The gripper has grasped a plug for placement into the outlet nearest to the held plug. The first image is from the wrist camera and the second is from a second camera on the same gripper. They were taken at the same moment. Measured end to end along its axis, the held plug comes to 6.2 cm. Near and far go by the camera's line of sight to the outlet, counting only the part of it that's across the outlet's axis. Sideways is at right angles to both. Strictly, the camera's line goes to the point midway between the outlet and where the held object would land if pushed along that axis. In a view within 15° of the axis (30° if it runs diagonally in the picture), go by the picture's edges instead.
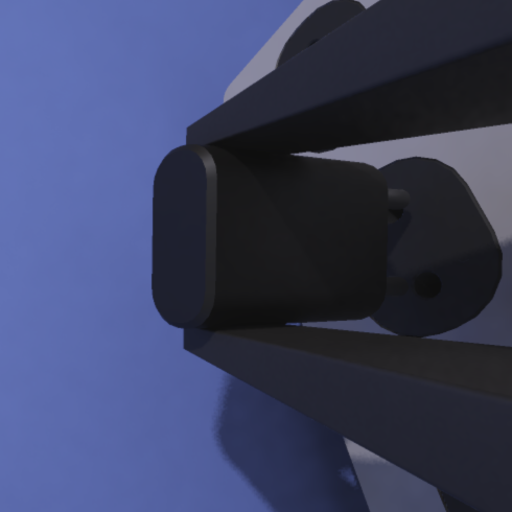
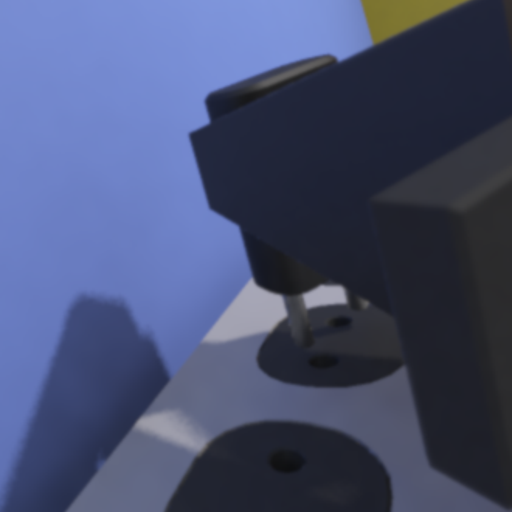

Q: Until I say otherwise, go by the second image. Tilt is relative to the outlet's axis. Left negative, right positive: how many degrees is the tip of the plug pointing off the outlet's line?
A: -4°

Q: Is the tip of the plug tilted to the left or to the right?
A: The tip is tilted to the left.

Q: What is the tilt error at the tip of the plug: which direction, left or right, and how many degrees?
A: Left, 4°

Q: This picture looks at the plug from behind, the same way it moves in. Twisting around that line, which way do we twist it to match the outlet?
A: Counterclockwise.

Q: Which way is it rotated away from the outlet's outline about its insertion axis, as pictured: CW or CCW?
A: CW

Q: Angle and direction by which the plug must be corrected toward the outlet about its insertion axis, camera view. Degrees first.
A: 28° counterclockwise

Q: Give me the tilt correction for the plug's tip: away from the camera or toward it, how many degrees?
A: Toward the camera, 7°

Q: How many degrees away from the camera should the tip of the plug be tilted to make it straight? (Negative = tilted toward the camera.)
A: -7°

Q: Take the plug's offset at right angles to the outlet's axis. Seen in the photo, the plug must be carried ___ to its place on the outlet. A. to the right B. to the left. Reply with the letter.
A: B

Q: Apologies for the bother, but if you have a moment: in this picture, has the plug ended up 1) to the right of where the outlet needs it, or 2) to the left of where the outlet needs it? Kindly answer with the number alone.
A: 1

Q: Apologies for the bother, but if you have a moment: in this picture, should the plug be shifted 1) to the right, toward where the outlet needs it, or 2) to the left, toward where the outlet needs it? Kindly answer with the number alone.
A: 2
